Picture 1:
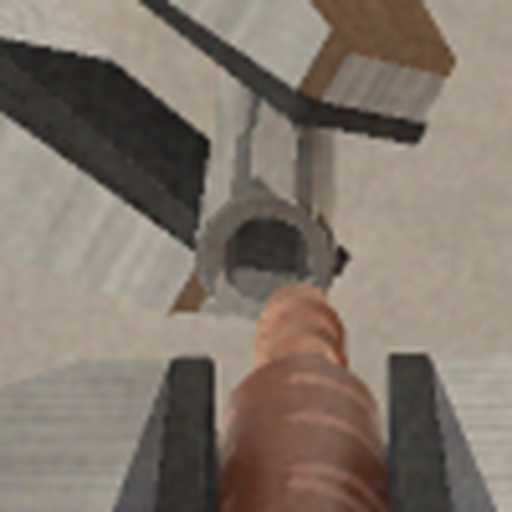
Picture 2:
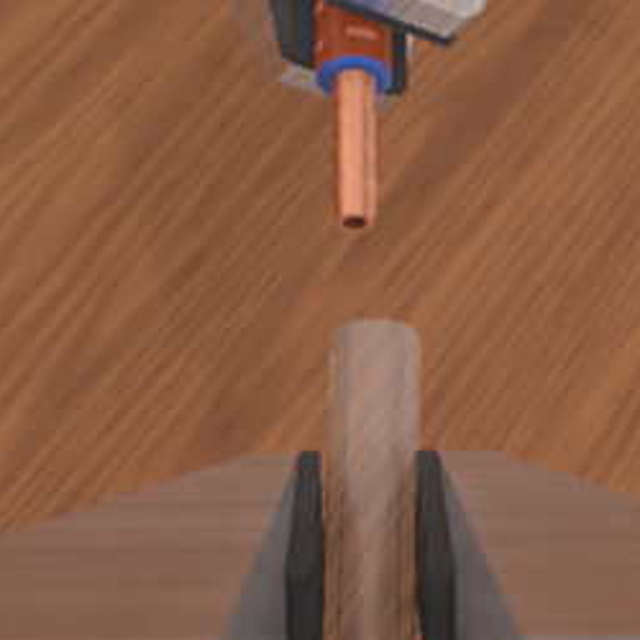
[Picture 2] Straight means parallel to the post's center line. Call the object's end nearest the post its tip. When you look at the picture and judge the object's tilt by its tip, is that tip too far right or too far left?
The tip is too far right.
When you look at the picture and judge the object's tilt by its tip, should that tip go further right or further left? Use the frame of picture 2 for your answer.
The tip should go further left.
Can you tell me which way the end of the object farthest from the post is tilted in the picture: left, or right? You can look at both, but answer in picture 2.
Left
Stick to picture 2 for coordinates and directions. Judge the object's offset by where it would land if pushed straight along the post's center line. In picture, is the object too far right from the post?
Yes
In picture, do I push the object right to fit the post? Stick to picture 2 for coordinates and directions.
No
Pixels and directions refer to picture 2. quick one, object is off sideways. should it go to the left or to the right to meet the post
to the left
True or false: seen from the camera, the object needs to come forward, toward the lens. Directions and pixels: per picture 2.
False
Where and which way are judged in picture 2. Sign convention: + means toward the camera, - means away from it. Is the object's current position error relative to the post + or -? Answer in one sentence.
The error is +.
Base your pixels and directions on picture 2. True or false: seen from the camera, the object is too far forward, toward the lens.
True
